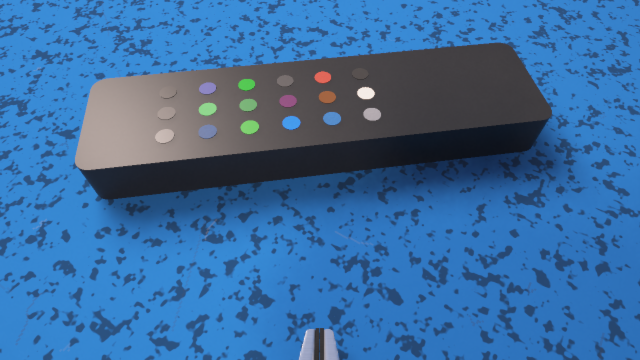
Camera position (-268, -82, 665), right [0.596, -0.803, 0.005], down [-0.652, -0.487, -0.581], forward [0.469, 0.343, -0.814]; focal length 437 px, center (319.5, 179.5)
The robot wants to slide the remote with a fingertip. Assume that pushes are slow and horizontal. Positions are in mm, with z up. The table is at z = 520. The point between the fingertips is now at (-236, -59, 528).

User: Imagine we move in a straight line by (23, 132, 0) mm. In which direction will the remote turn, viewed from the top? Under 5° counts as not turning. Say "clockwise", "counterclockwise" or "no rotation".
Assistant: clockwise

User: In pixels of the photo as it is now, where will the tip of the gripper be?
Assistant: (108, 106)

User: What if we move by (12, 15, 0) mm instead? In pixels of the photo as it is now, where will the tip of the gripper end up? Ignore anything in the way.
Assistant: (304, 275)
